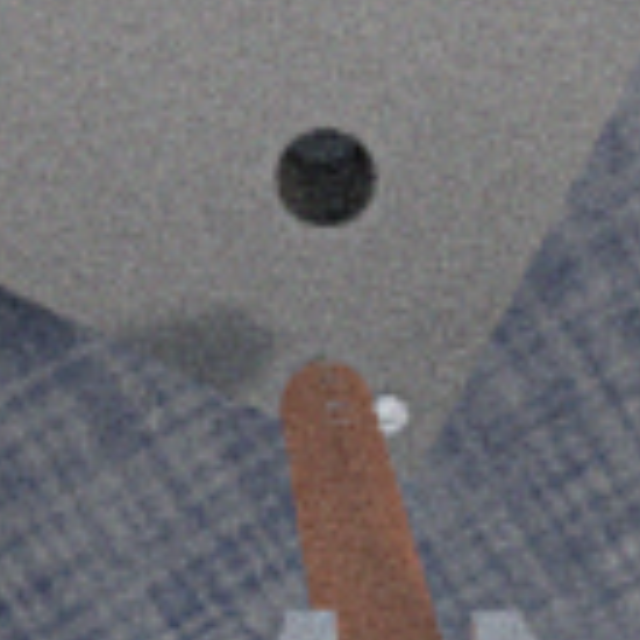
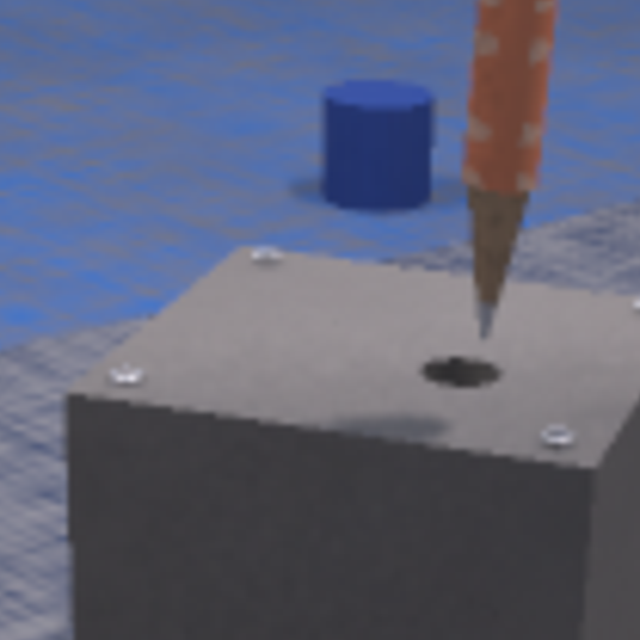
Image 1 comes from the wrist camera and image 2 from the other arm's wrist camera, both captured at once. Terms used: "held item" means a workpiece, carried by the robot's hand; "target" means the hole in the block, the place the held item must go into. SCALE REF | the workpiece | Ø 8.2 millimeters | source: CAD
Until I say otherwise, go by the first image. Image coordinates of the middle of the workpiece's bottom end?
[315, 358]
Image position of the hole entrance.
[325, 178]
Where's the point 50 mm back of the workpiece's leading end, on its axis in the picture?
[351, 520]
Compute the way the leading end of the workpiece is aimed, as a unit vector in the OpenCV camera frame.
[-0.10, -0.22, 0.97]
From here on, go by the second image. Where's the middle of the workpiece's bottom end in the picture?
[483, 338]
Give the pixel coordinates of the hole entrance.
[461, 372]
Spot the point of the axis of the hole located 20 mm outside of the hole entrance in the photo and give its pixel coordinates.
[469, 203]
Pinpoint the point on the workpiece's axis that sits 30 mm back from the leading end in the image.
[511, 60]
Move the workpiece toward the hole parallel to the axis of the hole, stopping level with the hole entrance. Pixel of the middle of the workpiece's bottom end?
[479, 419]
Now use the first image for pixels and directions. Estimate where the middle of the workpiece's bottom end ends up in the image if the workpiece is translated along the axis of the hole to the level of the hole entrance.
[315, 332]
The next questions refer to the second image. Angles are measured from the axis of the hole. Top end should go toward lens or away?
toward
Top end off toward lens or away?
away
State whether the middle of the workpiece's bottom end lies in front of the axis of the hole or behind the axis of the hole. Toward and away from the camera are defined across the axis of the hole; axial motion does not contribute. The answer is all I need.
In front
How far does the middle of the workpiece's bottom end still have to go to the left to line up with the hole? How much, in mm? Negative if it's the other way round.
+2.3
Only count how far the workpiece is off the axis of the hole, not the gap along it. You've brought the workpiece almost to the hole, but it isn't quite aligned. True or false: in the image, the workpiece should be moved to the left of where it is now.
True
